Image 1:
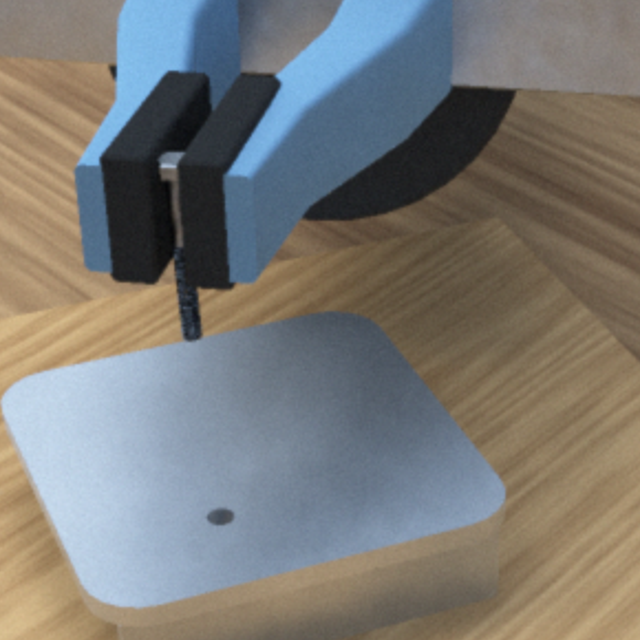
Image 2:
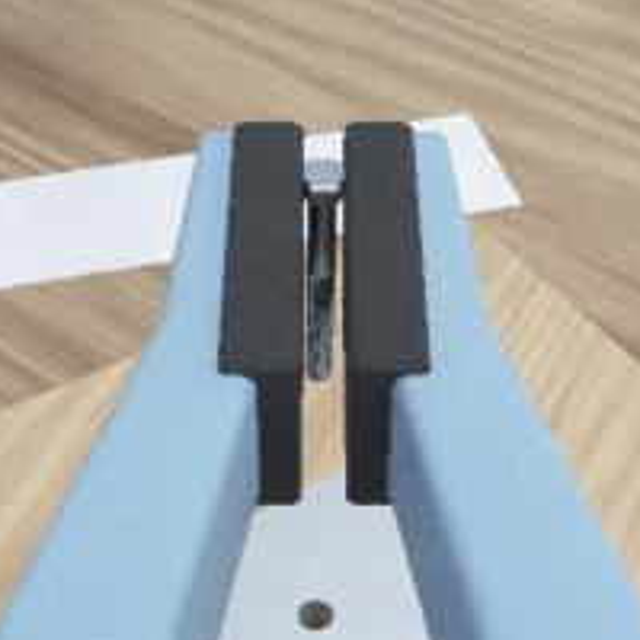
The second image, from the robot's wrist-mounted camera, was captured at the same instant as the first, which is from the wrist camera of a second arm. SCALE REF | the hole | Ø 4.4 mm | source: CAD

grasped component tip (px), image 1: [192, 337]
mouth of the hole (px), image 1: [220, 516]
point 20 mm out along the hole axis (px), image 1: [210, 407]
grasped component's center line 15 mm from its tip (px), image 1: [182, 240]
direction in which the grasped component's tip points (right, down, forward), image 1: [0.02, 0.80, 0.61]
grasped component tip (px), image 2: [318, 372]
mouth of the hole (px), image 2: [315, 615]
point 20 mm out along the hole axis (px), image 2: [315, 500]
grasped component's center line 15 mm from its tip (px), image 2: [321, 266]
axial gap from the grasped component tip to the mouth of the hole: 34.8 mm
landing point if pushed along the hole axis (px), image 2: [318, 583]
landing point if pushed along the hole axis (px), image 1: [211, 534]

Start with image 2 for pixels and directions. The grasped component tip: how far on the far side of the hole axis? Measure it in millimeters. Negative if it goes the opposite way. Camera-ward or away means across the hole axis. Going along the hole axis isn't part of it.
4.6

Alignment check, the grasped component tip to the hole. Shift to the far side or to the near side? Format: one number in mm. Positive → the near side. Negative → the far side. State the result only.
4.6

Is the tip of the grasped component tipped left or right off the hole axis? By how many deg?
1.0 degrees left

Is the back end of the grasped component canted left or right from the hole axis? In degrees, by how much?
1.0 degrees right

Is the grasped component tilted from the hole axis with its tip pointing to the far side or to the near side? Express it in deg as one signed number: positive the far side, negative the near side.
1.7

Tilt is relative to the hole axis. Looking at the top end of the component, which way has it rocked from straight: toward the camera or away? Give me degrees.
Toward the camera, 1.7°
